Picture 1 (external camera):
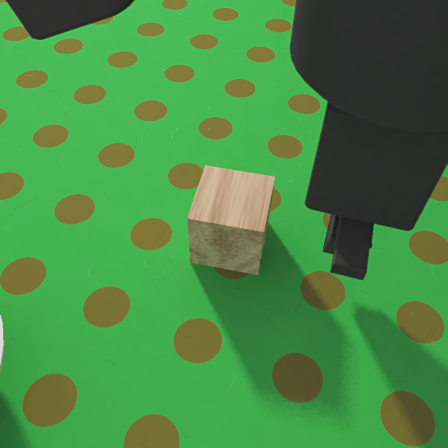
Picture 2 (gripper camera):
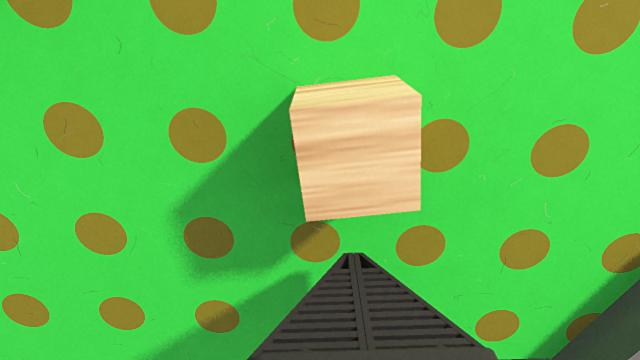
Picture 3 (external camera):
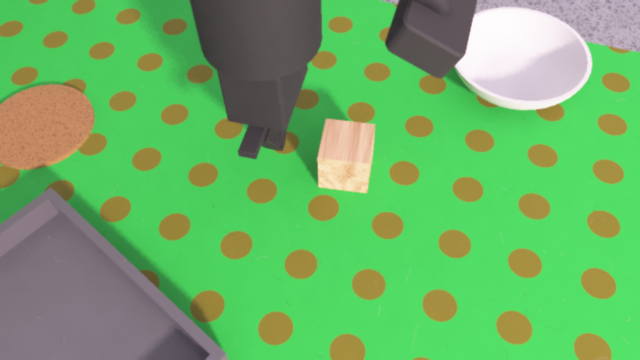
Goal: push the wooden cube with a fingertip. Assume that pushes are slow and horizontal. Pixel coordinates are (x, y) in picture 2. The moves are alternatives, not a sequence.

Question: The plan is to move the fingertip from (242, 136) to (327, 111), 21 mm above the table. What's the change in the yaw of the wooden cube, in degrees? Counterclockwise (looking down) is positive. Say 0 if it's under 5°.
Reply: -26

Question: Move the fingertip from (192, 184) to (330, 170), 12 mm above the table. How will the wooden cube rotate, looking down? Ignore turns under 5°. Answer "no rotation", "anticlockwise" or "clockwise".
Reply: anticlockwise

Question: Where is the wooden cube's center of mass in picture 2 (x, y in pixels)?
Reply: (353, 143)

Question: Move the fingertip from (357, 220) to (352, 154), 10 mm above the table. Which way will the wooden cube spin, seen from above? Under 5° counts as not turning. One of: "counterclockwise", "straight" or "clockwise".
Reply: straight

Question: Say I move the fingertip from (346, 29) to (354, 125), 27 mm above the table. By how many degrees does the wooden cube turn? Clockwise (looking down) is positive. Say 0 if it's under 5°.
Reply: 0

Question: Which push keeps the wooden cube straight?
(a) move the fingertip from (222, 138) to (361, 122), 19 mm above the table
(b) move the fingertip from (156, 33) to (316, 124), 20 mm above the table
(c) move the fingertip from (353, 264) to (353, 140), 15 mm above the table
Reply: (c)

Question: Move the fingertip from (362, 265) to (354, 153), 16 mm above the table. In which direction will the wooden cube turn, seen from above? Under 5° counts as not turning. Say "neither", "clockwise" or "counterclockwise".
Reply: neither

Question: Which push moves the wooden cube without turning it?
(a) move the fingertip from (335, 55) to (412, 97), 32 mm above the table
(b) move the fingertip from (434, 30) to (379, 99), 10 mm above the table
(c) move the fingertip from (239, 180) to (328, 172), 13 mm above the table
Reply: (b)

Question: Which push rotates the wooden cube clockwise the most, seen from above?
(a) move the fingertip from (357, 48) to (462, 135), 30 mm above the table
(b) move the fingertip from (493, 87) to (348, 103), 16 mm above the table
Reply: (a)
